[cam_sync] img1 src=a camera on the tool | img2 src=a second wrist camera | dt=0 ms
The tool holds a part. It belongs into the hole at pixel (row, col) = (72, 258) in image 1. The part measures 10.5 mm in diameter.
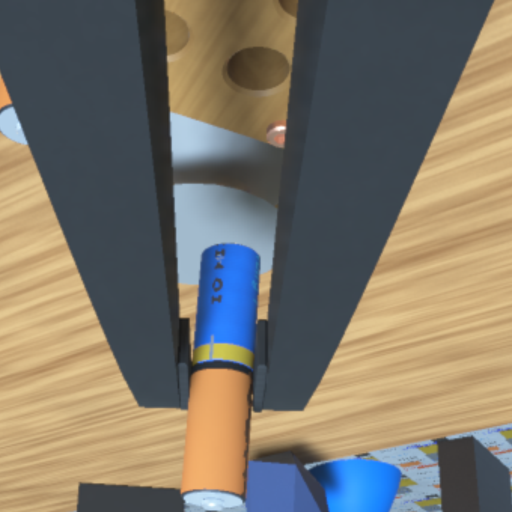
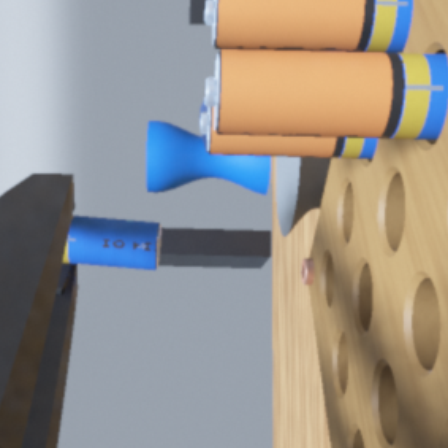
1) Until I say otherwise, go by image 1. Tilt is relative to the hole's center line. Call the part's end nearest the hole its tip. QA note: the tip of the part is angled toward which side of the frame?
Right
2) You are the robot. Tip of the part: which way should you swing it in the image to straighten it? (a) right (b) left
b
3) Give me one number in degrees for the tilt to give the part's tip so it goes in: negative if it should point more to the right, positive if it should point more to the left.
+3°
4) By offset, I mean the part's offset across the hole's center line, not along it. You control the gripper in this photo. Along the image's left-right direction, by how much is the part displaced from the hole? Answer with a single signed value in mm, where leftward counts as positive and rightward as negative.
+4.4 mm
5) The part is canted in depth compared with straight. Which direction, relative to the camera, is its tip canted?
Toward the camera
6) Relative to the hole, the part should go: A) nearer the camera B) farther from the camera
A
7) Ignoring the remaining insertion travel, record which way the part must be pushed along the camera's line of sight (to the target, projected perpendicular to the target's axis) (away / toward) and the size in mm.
Toward, 5.9 mm
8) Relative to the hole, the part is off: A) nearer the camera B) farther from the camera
B
